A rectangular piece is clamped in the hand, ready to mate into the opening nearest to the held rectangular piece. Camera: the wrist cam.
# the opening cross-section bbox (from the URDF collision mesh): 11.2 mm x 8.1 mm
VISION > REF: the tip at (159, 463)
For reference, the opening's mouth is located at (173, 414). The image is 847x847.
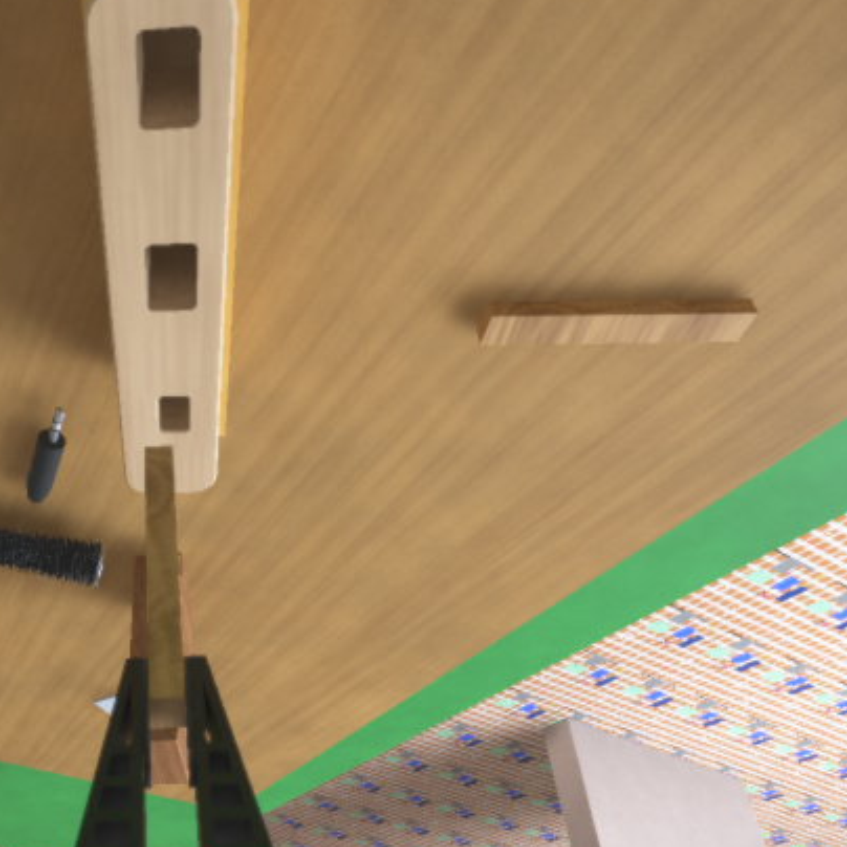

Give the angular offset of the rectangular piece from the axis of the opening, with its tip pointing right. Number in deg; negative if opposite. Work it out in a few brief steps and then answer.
Tip at (159, 463)
50 mm back along its center line: (164, 619)
If it were straight, that would be at (152, 637)
The difference has a component of 11.8 px right
At about 4.88 px/mm, that's 11.8 / 4.88 = 2.4 mm
Its rear end leans asin(2.4 / 50) = 3° that way, so its tip points left
=> -3
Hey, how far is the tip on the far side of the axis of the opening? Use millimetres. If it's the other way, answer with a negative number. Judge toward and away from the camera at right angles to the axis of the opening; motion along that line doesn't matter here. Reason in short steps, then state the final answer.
Tip at (159, 463), opening at (173, 414)
Gap along the axis ≈ 23.6 mm
Pushed straight in, it lands at (162, 395)
Its miss has a component of 18.9 px closer to the camera
Scale that way ≈ 3.14 px/mm
Offset = 18.9 / 3.14 = 6.0 mm
=> -6.0
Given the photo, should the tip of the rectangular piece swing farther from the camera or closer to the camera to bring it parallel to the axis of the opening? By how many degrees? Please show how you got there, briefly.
Tip at (159, 463)
50 mm back along its center line: (164, 619)
If it were straight, that would be at (152, 637)
The difference has a component of 16.2 px closer to the camera
At about 2.76 px/mm, that's 16.2 / 2.76 = 5.9 mm
Its rear end leans asin(5.9 / 50) = 7° that way, so its tip points farther from the camera
=> 7 degrees closer
